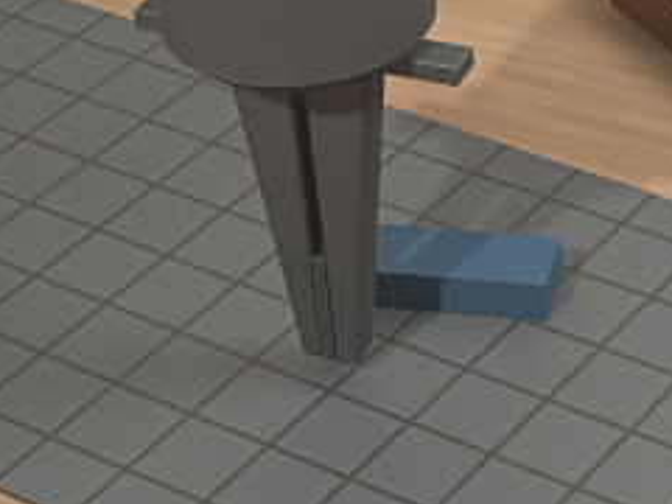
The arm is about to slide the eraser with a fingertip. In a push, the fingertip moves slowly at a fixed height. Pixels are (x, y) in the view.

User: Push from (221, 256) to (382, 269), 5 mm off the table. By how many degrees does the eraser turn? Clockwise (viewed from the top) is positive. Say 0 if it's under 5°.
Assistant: 0
